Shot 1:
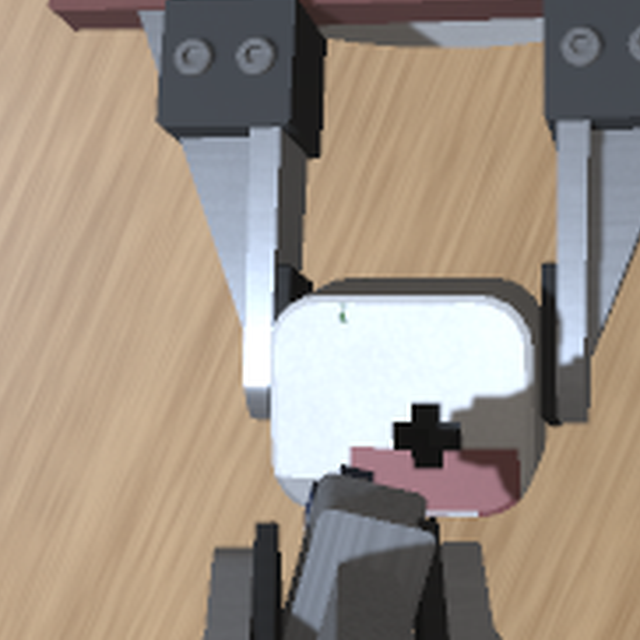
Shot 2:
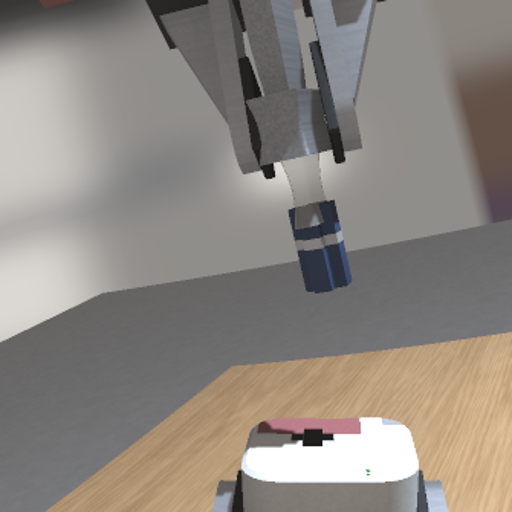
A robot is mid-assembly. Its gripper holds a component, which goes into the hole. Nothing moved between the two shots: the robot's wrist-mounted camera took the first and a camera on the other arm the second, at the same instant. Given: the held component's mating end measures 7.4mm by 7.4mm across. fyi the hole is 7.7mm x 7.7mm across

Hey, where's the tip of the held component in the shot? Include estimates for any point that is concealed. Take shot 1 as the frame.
(347, 502)
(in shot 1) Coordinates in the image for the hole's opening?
(427, 436)
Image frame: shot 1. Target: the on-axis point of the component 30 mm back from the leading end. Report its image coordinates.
(350, 607)
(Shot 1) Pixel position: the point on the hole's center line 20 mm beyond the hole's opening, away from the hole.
(394, 480)
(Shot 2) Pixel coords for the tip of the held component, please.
(329, 287)
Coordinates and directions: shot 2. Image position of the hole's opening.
(312, 437)
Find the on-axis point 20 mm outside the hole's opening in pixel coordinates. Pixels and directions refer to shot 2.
(312, 332)
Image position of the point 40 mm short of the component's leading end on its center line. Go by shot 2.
(278, 57)
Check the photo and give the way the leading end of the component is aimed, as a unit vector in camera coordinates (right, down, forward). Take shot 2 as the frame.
[0.22, 0.98, 0.01]
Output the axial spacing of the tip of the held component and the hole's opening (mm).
28 mm
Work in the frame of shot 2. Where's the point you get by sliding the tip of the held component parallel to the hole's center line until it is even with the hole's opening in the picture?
(329, 436)
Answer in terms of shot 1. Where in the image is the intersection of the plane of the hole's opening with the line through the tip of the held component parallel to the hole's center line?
(400, 438)
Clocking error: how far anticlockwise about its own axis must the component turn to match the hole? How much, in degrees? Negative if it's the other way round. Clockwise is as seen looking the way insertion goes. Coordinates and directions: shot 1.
16.0
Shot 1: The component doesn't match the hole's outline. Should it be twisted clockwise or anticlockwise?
anticlockwise
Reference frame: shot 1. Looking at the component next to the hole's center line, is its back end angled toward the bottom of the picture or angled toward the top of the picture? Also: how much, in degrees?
Down, 0.9°
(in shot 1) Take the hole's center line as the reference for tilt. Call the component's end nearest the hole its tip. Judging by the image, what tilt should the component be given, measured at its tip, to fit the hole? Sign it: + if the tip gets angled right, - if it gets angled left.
12.5°
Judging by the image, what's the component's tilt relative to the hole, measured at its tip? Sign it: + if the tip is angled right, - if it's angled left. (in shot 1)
-12.5°
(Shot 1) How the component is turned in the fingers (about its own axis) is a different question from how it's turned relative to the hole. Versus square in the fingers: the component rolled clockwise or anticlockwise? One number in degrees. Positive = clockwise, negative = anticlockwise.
16.0
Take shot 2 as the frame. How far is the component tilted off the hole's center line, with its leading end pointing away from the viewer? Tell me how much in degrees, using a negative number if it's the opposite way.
-1.4
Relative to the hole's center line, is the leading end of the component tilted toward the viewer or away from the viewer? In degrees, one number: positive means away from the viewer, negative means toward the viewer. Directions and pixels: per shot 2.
-1.4
